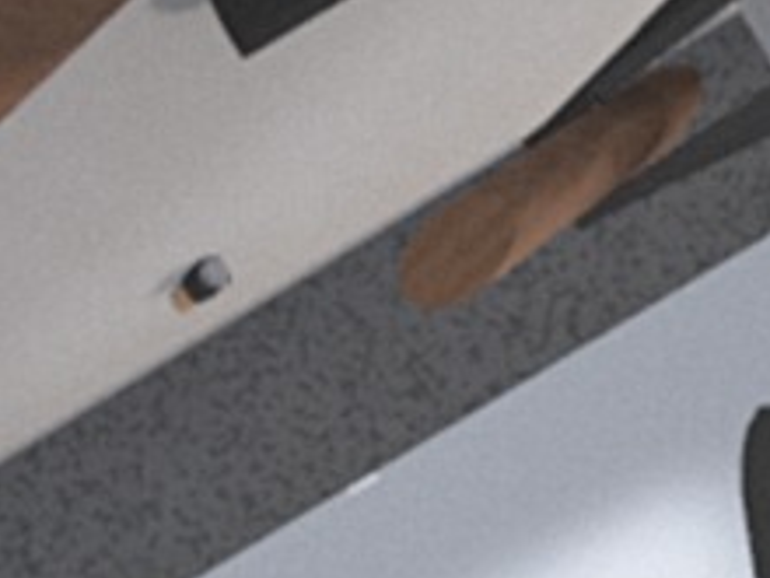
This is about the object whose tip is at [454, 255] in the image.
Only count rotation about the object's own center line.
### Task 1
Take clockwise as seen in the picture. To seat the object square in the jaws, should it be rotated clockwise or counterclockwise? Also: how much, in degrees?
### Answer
Clockwise, 4.1°

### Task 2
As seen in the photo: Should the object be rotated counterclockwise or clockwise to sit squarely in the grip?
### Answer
Clockwise

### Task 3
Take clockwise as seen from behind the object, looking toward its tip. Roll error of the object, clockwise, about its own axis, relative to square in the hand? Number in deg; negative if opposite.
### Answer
4.1
